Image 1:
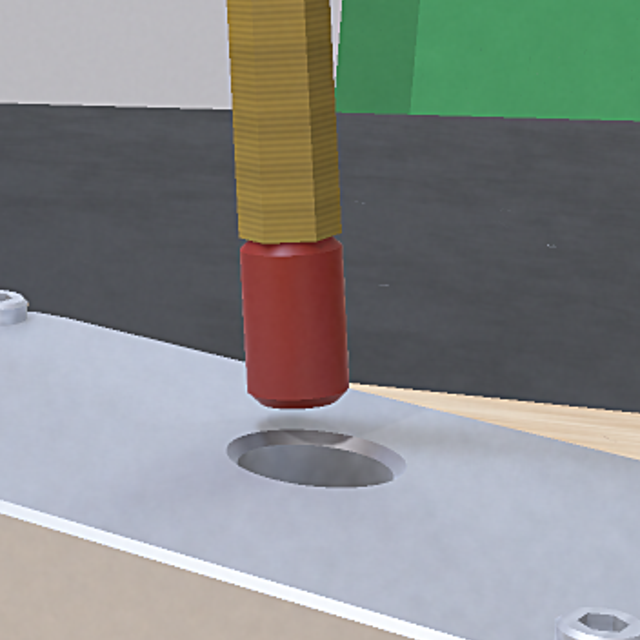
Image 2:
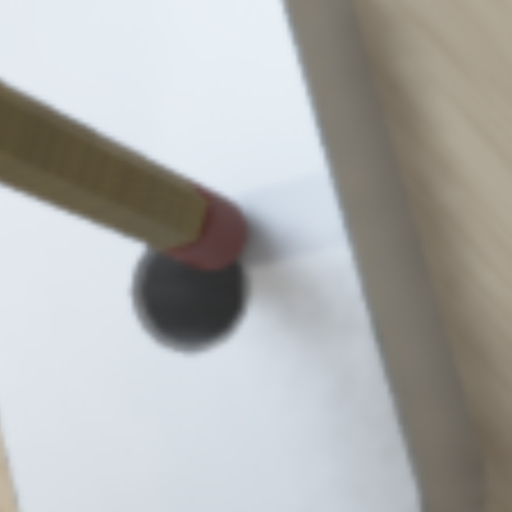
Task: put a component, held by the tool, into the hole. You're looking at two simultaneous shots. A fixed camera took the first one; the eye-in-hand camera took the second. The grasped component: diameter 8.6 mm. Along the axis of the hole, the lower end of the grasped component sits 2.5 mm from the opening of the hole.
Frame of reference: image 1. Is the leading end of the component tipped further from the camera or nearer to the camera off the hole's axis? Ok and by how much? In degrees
4° nearer

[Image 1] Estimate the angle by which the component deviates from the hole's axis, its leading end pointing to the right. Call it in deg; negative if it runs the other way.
8

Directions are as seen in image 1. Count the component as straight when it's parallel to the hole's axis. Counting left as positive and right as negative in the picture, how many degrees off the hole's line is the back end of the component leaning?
8°

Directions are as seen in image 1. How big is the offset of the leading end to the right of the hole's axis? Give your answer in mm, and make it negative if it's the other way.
-1.8

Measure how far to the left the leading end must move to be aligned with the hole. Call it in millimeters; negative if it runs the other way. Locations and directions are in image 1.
-1.8

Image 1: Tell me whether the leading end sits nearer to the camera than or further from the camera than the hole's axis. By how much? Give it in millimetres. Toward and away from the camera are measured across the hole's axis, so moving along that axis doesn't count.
7.1 mm further

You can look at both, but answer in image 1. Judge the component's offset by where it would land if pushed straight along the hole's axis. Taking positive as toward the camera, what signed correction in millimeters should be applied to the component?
+7.1 mm

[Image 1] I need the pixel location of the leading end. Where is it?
(298, 400)

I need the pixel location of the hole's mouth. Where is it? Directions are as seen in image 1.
(316, 457)

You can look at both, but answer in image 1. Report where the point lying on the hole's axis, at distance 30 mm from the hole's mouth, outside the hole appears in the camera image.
(347, 91)

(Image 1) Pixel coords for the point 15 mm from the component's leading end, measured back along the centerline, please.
(289, 222)

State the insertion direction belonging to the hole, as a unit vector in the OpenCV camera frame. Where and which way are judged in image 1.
[-0.07, 0.99, 0.14]

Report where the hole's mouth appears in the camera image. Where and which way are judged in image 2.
(190, 289)

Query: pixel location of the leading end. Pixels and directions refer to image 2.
(215, 234)

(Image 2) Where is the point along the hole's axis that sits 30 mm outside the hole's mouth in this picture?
(97, 290)

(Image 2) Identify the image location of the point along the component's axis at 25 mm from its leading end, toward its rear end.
(132, 194)

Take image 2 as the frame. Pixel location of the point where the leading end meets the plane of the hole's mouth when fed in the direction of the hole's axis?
(222, 234)

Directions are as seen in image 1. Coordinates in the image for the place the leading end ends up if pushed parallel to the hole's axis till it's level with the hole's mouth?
(296, 429)

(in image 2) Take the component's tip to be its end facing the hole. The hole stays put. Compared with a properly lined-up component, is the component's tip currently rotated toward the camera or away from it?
The tip is rotated 3° toward the camera.

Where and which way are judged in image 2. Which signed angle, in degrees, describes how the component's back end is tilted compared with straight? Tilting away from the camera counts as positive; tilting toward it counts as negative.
+3°

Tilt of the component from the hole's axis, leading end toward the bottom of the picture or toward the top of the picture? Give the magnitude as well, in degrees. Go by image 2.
8° down

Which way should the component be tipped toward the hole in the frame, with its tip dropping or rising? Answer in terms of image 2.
rising
